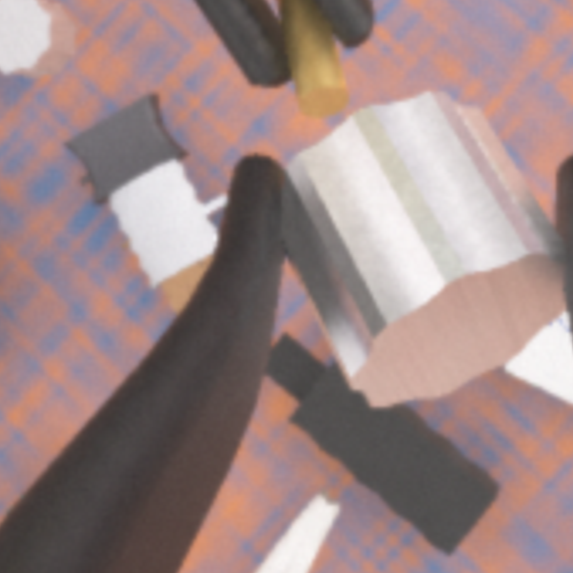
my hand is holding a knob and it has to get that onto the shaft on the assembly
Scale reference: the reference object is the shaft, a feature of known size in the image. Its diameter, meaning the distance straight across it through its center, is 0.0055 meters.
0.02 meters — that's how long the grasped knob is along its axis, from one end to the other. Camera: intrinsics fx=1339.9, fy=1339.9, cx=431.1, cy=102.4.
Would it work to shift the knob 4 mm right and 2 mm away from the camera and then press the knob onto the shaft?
Not yet. That move goes the wrong way. Swing the knob's rear end 12.9 deg left, pivoting on its leading end. Move the knob 4 mm left and 2 mm away from the camera. Then slide it straight on.
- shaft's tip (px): (324, 102)
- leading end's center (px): (377, 170)
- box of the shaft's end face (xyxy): [299, 86, 349, 118]
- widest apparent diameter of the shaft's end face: 51 px
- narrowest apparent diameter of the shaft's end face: 30 px
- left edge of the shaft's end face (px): (299, 108)
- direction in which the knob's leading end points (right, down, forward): [-0.44, -0.73, 0.52]
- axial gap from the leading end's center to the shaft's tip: 11 mm
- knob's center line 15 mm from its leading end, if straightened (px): (410, 299)
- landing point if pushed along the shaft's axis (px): (355, 83)
